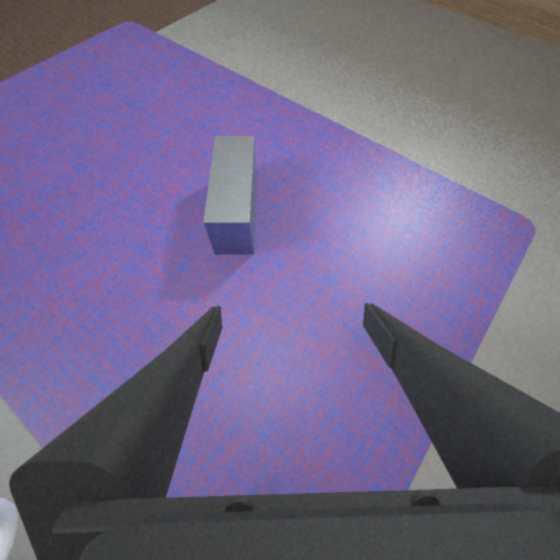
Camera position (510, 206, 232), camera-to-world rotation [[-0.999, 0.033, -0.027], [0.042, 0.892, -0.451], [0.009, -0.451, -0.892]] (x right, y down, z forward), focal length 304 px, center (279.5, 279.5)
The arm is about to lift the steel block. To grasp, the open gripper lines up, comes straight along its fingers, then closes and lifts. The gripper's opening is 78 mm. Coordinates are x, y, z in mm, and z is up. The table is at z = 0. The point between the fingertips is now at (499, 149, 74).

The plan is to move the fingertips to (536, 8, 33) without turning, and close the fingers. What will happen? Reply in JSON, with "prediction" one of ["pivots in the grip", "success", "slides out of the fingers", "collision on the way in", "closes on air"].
{"prediction": "success"}

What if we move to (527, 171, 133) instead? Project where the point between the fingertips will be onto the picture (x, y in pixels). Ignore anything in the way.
(223, 319)

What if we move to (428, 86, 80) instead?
(400, 214)

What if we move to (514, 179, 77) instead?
(267, 371)

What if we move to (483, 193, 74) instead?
(331, 400)

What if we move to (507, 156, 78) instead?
(279, 325)

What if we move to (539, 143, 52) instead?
(226, 321)

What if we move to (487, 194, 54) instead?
(319, 406)

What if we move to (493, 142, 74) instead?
(302, 303)
